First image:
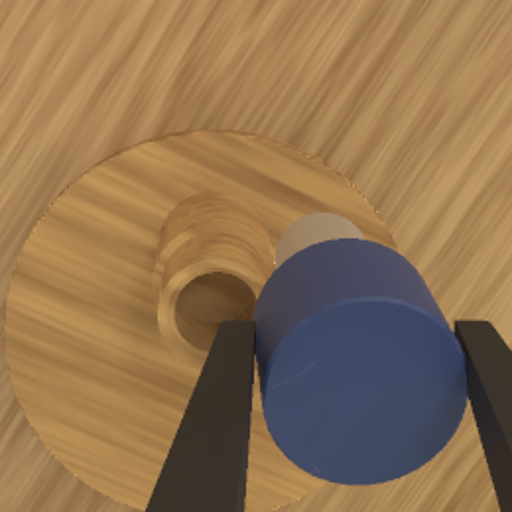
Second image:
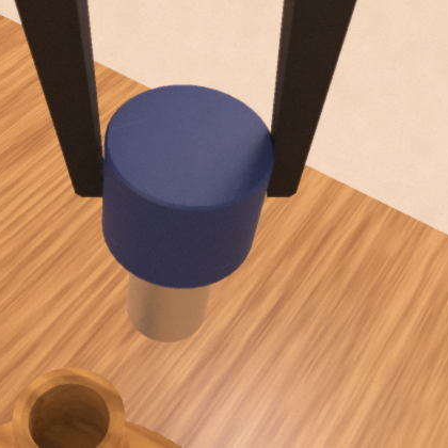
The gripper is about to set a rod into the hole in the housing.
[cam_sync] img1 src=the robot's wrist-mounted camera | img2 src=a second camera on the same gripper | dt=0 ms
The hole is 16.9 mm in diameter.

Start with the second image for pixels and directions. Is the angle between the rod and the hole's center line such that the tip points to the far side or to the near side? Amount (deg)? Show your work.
Tip at (166,306)
50 mm back along its center line: (190,144)
If it were straight, that would be at (187,128)
The difference has a component of 15.8 px to the near side
At about 4.06 px/mm, that's 15.8 / 4.06 = 3.9 mm
Its tail end leans asin(3.9 / 50) = 4° that way, so its tip points to the far side
Final answer: far side, 4°
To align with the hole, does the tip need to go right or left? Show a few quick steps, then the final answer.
Tip at (166,306), hole at (69,416)
Gap along the axis ≈ 17.0 mm
Pushed straight in, it lands at (161,351)
Its miss has a component of 88.3 px right
Scale that way ≈ 4.64 px/mm
Offset = 88.3 / 4.64 = 19.0 mm
Final answer: left
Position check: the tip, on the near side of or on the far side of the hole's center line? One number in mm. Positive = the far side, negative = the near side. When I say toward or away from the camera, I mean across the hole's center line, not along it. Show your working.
The second image: tip at (166,306), hole at (69,416)
The first image: tip at (321,256), hole at (216,315)
Let g be the gap along the axis, d the offset away from the second image's camera, and s the offset to the right in the second image
s ≈ 19.0 mm
In the second image it looks 20.5 mm out along the axis: 0.48 g + 0.87 d - 0.1 s = 20.5
In the first image it looks -9.5 mm out along the axis: 0.34 g - 0.94 d = -9.5
Solving: g = 17.1 mm, d = 16.3 mm
Final answer: 16.3
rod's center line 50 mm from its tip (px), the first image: (366,391)
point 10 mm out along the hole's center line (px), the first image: (217,333)
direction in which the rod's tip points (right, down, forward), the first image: [-0.09, -0.27, 0.96]
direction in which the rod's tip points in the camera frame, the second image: [-0.09, 0.66, 0.75]
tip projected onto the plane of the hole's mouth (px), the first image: (311,231)
